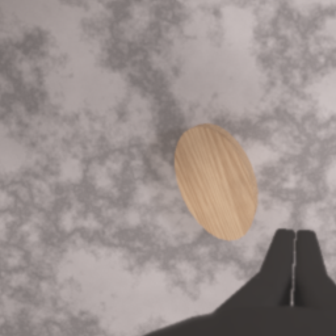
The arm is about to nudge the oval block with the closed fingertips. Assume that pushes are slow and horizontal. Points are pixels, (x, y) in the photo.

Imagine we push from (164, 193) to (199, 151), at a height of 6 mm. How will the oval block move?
It slides, and turns clockwise by about 35° (seen from above).
